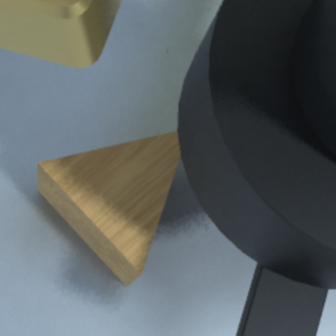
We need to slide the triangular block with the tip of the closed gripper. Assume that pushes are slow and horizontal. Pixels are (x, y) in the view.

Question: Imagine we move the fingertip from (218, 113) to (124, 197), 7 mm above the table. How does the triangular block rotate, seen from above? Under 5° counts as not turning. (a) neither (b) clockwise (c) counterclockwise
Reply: a
